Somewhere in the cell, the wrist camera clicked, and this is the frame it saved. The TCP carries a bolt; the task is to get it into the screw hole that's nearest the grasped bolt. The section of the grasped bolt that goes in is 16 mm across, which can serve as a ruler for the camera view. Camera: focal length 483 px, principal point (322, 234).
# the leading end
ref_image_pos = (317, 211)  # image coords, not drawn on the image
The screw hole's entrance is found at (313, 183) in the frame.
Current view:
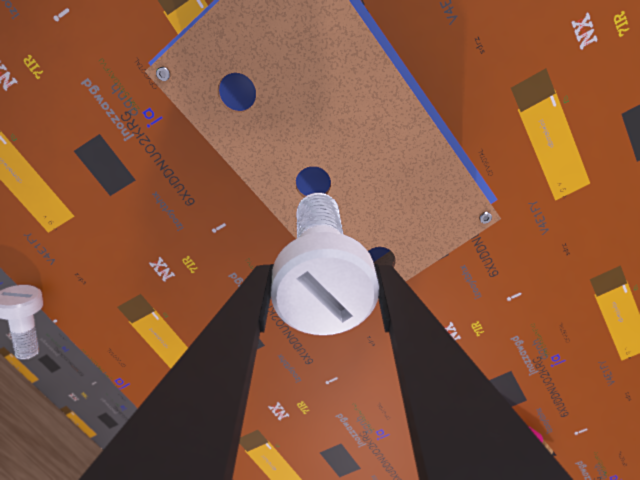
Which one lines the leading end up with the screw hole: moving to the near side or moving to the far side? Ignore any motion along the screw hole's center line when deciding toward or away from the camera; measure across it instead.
Far side

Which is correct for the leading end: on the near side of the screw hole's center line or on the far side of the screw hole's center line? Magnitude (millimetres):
4.0 mm to the near side

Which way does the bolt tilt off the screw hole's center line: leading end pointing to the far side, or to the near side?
Near side

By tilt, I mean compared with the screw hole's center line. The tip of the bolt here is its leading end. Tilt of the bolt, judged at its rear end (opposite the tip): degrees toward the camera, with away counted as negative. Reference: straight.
-6°

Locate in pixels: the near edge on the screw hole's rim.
(313, 166)

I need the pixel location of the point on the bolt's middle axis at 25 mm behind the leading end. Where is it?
(321, 247)

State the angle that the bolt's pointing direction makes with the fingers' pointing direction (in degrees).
7

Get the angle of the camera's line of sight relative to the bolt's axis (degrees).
28

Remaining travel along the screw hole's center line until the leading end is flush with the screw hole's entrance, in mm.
43.8 mm

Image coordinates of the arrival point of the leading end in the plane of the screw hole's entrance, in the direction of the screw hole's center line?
(318, 175)

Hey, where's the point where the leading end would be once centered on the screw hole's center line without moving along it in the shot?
(311, 220)
